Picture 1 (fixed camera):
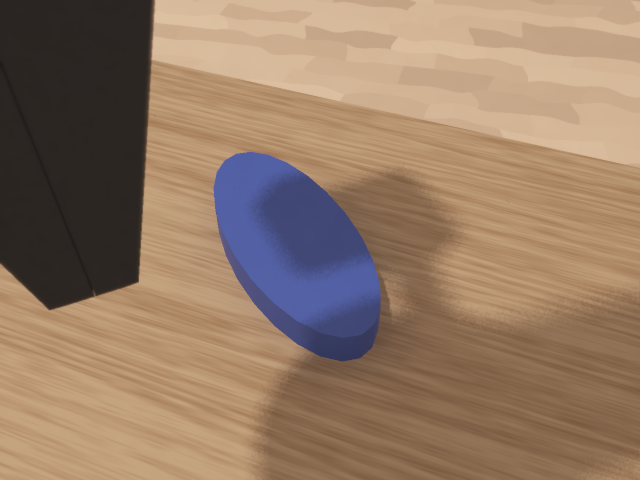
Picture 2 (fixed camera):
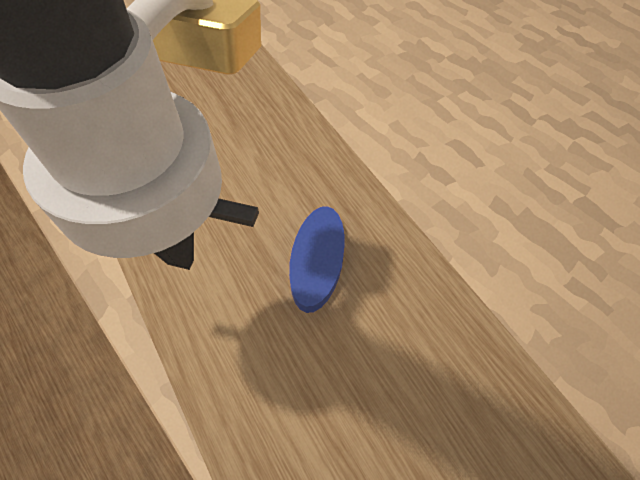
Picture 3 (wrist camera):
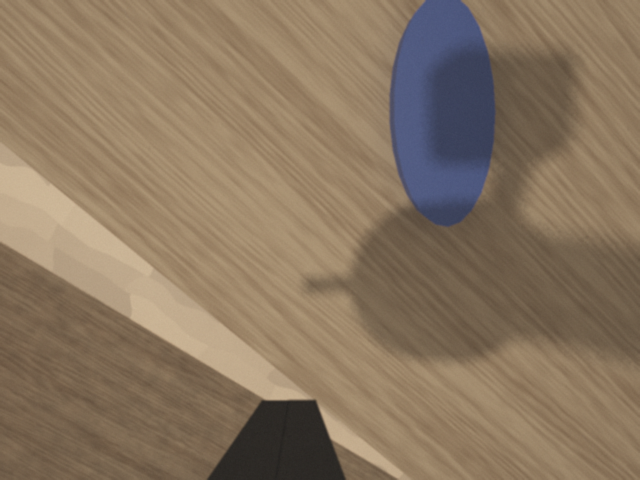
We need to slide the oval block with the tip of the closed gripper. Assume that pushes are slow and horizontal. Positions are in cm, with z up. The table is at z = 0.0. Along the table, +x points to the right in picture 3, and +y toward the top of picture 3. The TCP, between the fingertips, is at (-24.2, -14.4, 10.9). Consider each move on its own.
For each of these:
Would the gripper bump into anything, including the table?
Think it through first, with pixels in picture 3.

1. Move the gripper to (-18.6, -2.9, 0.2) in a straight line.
Path of the gripper's tip: (289, 408) to (423, 44)
Height above the table: 10.9 cm to 0.2 cm
After 15.0 cm, a finger hits the oval block at (416, 59).
Answer: Yes

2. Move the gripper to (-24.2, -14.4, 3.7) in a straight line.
Path of the gripper's tip: (289, 408) to (301, 308)
Height above the table: 10.9 cm to 3.7 cm
Nothing is in the way.
Answer: No

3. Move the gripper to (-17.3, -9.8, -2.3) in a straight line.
Path of the gripper's tip: (289, 408) to (429, 189)
Height above the table: 10.9 cm to -2.3 cm
After 11.4 cm, a finger hits the oval block at (424, 215).
Answer: Yes

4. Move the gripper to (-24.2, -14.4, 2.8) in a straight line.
Path of the gripper's tip: (289, 408) to (302, 300)
Height above the table: 10.9 cm to 2.8 cm
Nothing is in the way.
Answer: No

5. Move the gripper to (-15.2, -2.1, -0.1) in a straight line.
Path of the gripper's tip: (289, 408) to (495, 28)
Height above the table: 10.9 cm to -0.1 cm
After 16.2 cm, a finger hits the oval block at (478, 67).
Answer: Yes
